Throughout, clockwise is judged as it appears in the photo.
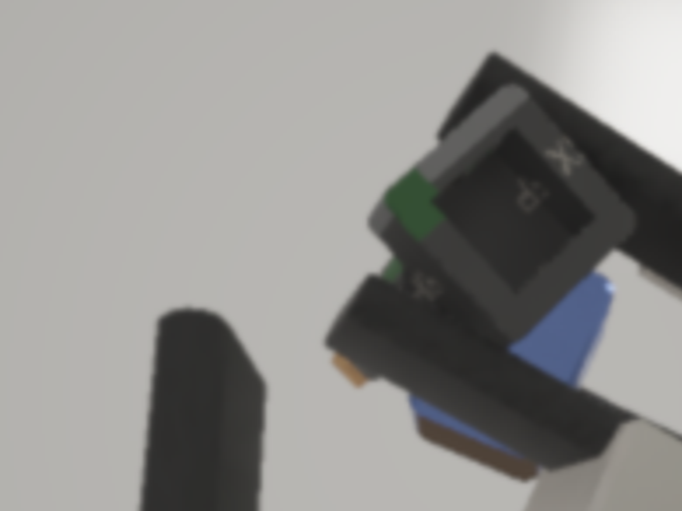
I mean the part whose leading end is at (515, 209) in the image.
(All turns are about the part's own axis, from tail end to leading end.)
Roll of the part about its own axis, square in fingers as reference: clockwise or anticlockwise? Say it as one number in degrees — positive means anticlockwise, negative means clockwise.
-18
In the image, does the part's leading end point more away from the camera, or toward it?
Toward
